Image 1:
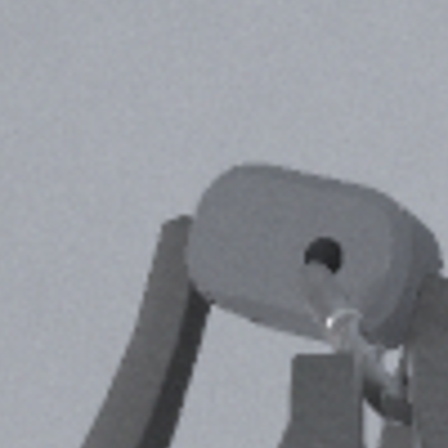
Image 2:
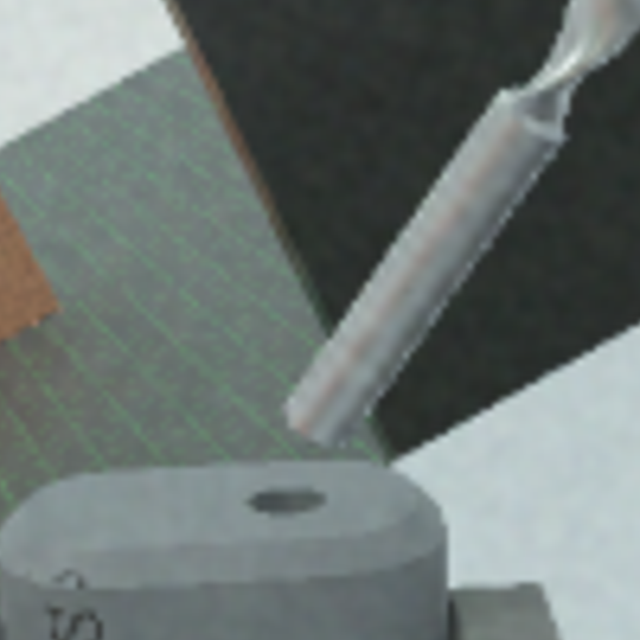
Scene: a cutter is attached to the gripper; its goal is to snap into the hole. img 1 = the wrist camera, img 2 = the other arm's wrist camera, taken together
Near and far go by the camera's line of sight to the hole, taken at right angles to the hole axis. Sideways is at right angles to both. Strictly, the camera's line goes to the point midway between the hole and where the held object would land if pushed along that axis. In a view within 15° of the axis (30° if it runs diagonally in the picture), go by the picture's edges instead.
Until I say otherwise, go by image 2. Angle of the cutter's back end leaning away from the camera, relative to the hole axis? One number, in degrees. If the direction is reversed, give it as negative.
-16
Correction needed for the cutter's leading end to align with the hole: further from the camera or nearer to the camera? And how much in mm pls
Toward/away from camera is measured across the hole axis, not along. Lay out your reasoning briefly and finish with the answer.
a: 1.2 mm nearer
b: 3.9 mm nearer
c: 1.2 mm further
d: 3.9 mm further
Image 2: leading end at (312, 429), hole at (286, 501)
Image 1: leading end at (312, 280), hole at (323, 257)
Let g be the gap along the axis, d the offset away from image 2's camera, and s the offset to the right in image 2
s ≈ 2.1 mm
In image 2 it looks 4.9 mm out along the axis: 0.94 g + 0.33 d = 4.9
In image 1 it looks 3.3 mm across the axis (down is positive): -0.97 d - 0.23 s = 3.3
Solving: g = 6.6 mm, d = -3.9 mm
Answer: d
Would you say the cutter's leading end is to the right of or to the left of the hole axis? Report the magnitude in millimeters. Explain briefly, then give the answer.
Leading end at (312, 429), hole at (286, 501)
Gap along the axis ≈ 6.6 mm
Pushed straight in, it lands at (316, 518)
Its miss has a component of 29.1 px to the right
Scale that way ≈ 13.98 px/mm
Offset = 29.1 / 13.98 = 2.1 mm
Answer: 2.1 mm right
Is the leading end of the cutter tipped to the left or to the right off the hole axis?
Left
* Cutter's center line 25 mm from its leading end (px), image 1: (343, 324)
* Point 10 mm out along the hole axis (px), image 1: (298, 243)
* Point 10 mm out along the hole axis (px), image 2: (280, 366)
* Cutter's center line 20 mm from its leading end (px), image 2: (468, 205)
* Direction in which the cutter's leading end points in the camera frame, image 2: [-0.51, 0.65, 0.56]
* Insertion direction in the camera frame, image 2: [0.04, 0.90, 0.44]
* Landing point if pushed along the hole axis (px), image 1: (329, 289)
